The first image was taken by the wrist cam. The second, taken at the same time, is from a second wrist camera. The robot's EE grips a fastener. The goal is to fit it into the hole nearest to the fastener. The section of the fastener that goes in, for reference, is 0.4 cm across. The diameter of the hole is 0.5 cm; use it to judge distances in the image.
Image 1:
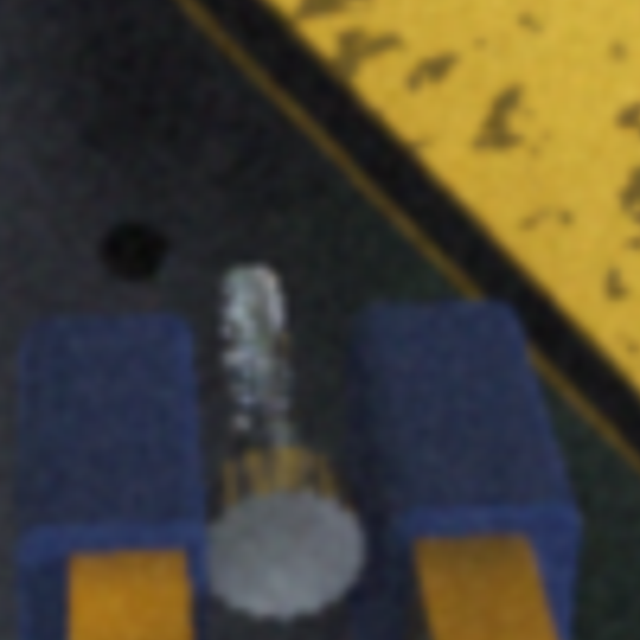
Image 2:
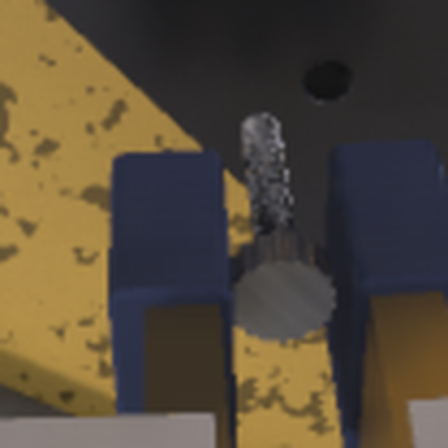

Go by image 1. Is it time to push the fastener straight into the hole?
Not yet. Move the fastener 8 mm left and 1 mm away from the camera. Then slide it straight in.
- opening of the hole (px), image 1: [133, 254]
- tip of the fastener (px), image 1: [248, 289]
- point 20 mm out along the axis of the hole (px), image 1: [141, 432]
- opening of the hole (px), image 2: [328, 82]
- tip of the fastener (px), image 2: [260, 129]
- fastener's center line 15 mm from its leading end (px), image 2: [271, 221]
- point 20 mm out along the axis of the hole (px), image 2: [352, 198]
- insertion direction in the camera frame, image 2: [-0.05, -0.49, 0.87]
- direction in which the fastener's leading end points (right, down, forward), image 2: [-0.05, -0.49, 0.87]
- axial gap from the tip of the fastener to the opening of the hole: 6 mm
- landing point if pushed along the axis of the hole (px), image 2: [255, 94]
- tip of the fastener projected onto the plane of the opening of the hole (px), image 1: [241, 237]
